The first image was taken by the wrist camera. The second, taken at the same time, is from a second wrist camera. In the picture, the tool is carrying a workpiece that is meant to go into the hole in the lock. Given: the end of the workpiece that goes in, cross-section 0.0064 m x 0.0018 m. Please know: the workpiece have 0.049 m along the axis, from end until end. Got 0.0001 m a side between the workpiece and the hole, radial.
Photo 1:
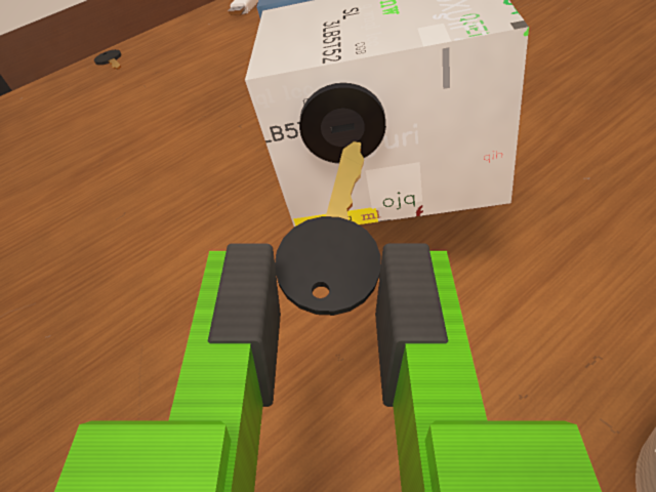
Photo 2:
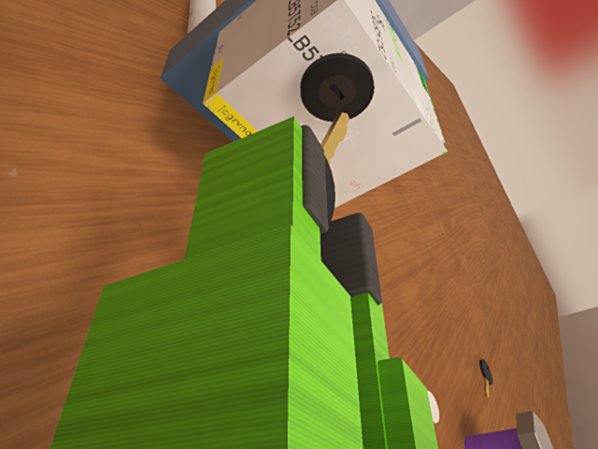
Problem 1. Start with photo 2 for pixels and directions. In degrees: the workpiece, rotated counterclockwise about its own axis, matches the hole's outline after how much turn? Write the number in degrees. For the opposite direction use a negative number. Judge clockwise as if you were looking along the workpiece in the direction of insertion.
+11

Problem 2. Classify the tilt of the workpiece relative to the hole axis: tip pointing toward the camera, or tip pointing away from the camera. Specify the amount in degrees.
7° away

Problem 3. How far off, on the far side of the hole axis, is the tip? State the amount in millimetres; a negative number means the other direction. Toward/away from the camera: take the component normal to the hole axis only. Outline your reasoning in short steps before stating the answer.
Photo 2: tip at [345, 116], hole at [337, 91]
Photo 1: tip at [357, 144], hole at [342, 128]
Let g be the gap along the axis, d the offset away from photo 2's camera, and s the offset to the right in photo 2
s ≈ 2.0 mm
In photo 2 it looks 8.1 mm out along the axis: 0.56 g + 0.83 d - 0.01 s = 8.1
In photo 1 it looks 3.7 mm across the axis (right is positive): 0.93 d + 0.36 s = 3.7
Solving: g = 9.8 mm, d = 3.2 mm
Answer: +3.2

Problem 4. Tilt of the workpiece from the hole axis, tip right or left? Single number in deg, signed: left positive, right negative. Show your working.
Tip at [345, 116]
20 mm back along its center line: [327, 152]
If it were straight, that would be at [350, 158]
The difference has a component of 22.1 px left
At about 3.42 px/mm, that's 22.1 / 3.42 = 6.5 mm
Its tail end leans asin(6.5 / 20) = 19° that way, so its tip points right
Answer: -19

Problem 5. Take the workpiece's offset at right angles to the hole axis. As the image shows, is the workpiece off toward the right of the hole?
Yes

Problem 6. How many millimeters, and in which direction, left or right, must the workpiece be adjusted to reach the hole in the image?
2.0 mm, left

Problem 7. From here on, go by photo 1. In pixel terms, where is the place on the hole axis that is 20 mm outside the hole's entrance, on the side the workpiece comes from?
[344, 170]

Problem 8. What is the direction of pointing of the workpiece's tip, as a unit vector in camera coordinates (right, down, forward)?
[0.22, -0.86, 0.47]

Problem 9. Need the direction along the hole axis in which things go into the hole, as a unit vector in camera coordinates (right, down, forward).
[0.00, -0.71, 0.70]

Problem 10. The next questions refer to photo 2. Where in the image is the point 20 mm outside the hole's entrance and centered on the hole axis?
[340, 130]

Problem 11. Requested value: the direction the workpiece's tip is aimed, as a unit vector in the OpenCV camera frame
[0.34, -0.68, 0.65]

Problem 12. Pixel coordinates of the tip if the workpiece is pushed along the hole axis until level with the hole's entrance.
[343, 99]

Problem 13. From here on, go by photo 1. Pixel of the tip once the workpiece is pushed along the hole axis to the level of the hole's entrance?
[355, 125]

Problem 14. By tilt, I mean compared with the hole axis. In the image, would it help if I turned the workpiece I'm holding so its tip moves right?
No

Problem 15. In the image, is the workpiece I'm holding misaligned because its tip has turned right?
Yes

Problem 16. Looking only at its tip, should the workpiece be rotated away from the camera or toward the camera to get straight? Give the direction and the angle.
Away from the camera, 15°

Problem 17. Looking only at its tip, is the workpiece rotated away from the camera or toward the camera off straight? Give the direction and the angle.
Toward the camera, 15°
